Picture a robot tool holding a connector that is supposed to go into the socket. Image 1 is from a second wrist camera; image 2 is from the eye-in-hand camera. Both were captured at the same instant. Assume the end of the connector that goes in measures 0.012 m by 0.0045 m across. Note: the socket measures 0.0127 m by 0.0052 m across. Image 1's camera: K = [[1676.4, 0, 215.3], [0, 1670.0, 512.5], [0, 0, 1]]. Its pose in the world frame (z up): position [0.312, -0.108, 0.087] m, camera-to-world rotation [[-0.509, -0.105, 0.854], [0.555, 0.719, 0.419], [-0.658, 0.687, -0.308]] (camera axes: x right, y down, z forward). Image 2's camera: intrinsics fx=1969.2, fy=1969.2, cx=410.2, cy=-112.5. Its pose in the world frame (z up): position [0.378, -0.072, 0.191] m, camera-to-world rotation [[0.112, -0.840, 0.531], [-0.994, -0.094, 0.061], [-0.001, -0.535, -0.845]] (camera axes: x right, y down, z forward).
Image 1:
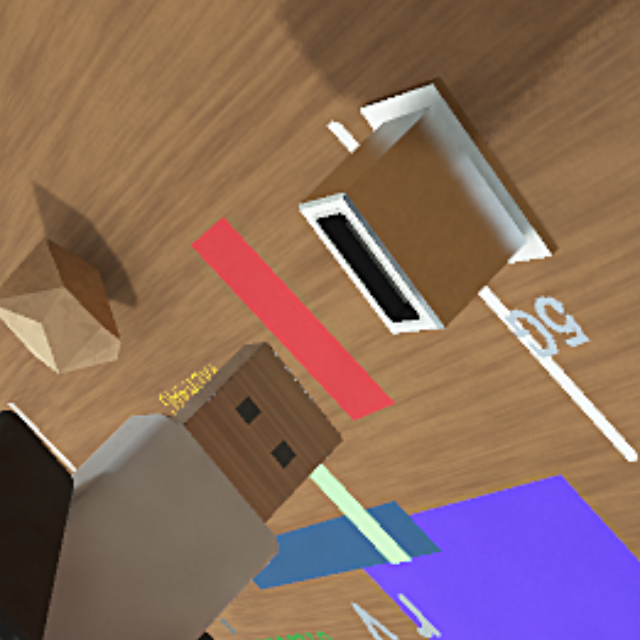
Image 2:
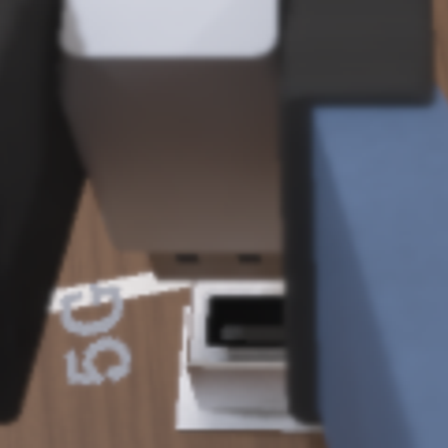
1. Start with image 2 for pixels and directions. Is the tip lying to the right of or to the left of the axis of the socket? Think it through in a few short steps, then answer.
Tip at (225, 258), socket at (274, 321)
Gap along the axis ≈ 13.1 mm
Pushed straight in, it lands at (236, 311)
Its miss has a component of 34.8 px to the left
Scale that way ≈ 10.8 px/mm
Offset = 34.8 / 10.8 = 3.2 mm
So: left

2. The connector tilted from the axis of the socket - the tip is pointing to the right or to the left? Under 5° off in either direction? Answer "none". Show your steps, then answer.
Tip at (225, 258)
30 mm back along its center line: (192, 108)
If it were straight, that would be at (192, 108)
The difference has a component of 0.0 px to the right
At about 13.46 px/mm, that's 0.0 / 13.46 = 0.0 mm
Its tail end leans asin(0.0 / 30) = 0° that way
So: none

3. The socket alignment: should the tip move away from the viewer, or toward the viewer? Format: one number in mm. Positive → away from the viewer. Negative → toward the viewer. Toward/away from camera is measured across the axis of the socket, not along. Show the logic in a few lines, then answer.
Image 2: tip at (225, 258), socket at (274, 321)
Image 1: tip at (294, 391), socket at (368, 268)
Let g be the gap along the axis, d the offset away from image 2's camera, and s the offset to the right in image 2
s ≈ -3.2 mm
In image 2 it looks 6.1 mm out along the axis: 0.35 g + 0.94 d + 0.02 s = 6.1
In image 1 it looks 12.6 mm out along the axis: 0.89 g + 0.46 d - 0.04 s = 12.6
Solving: g = 13.2 mm, d = 1.7 mm
So: -1.7

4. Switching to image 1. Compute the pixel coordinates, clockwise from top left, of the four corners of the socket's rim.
(314, 218), (343, 211), (422, 318), (392, 322)

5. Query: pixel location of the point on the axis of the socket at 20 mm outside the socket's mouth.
(227, 412)

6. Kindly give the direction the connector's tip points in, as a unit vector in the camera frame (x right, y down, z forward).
[0.66, -0.69, 0.31]

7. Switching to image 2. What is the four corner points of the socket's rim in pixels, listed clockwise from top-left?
(207, 294), (343, 295), (341, 349), (204, 348)

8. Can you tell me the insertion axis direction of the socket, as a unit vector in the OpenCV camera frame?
[0.00, 0.53, 0.85]

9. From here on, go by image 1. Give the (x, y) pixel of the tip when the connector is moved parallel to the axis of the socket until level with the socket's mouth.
(384, 298)
